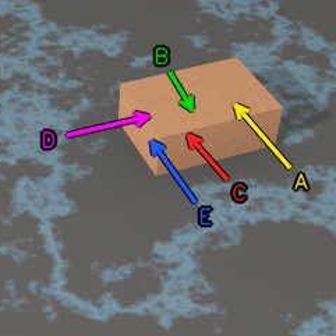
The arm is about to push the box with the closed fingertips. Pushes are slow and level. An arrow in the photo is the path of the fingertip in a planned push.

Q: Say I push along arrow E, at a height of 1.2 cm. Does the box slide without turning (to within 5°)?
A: No.

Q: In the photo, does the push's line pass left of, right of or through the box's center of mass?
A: Left of it

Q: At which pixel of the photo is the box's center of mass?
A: (197, 114)

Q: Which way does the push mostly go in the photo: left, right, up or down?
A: up

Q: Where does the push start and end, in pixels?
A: From (194, 201) to (152, 142)
